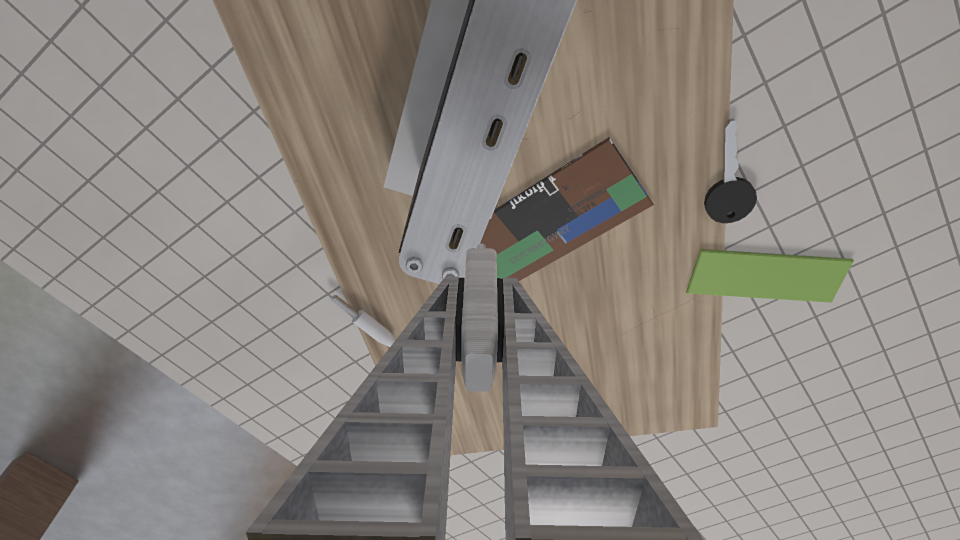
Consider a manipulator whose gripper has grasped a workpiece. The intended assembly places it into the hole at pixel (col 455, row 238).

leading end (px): [481, 256]
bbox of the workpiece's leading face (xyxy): [476, 243, 486, 269]
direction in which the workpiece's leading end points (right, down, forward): [0.01, -0.56, 0.83]
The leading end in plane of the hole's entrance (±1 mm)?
no
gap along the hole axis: 33 mm
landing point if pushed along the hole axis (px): [484, 194]
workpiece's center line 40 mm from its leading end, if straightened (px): [475, 367]
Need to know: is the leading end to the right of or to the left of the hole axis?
right
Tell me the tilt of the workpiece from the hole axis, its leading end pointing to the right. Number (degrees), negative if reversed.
-1
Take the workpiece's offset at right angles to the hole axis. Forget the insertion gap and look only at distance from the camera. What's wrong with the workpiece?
Too close to the camera.
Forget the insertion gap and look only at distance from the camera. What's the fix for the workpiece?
Move it away from the camera.
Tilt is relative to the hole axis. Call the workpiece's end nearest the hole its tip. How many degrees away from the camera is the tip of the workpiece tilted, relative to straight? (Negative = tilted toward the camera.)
2°
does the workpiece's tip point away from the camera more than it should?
yes
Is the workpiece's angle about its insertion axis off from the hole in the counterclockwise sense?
Yes.
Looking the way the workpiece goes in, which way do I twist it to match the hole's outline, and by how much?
Clockwise, 17°
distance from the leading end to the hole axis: 19 mm
